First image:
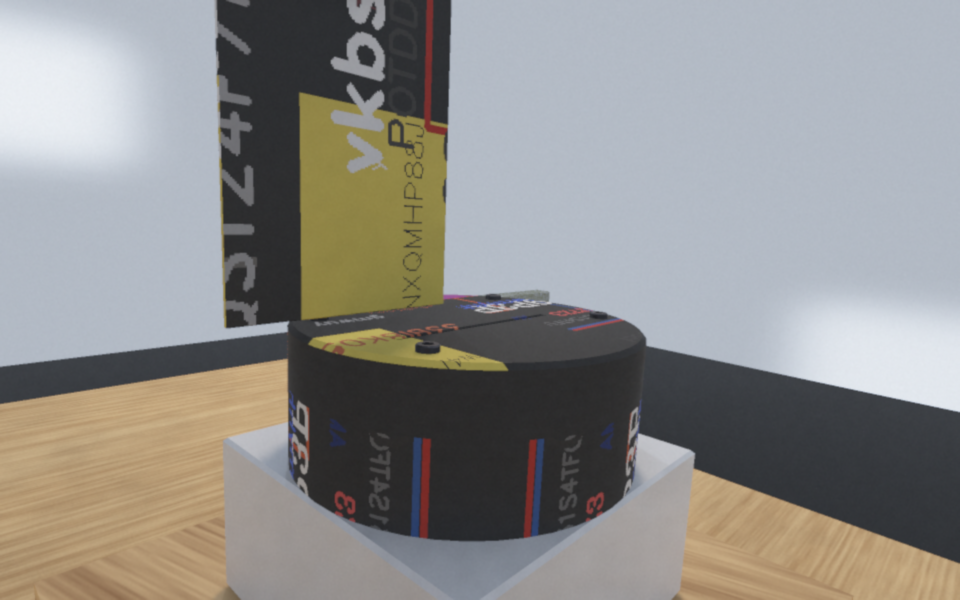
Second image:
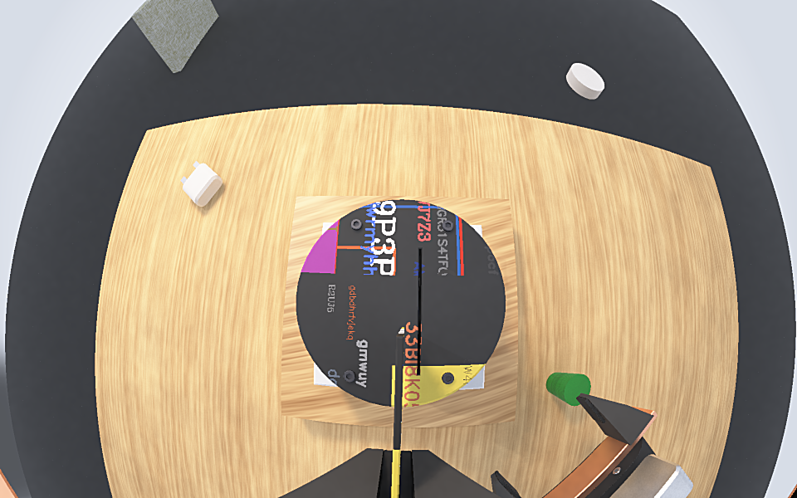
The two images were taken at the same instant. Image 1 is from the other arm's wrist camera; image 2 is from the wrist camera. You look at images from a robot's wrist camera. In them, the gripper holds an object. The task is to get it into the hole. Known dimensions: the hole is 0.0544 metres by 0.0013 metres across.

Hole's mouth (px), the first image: [479, 325]
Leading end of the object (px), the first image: [351, 314]
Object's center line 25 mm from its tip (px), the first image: [352, 197]
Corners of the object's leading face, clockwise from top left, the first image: [231, 327], [436, 304], [439, 304], [233, 328]
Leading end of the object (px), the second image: [401, 392]
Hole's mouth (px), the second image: [419, 311]
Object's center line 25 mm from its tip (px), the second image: [400, 409]
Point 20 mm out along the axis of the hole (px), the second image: [423, 308]
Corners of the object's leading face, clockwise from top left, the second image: [401, 330], [404, 330], [400, 448], [398, 448]
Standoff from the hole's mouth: 5.2 mm
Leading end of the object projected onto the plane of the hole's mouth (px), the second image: [401, 389]
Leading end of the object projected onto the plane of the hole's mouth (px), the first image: [351, 337]
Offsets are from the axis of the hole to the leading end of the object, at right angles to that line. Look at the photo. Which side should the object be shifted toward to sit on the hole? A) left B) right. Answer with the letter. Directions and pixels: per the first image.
B
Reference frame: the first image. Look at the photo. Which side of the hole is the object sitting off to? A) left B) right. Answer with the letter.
A
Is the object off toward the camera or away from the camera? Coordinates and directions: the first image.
toward the camera
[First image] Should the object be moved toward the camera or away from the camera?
away from the camera
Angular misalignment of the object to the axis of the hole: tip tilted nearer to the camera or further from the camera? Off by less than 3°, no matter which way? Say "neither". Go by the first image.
neither
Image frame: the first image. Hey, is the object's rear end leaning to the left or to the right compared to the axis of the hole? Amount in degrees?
0°
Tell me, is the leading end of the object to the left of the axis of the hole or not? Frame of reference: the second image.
Yes
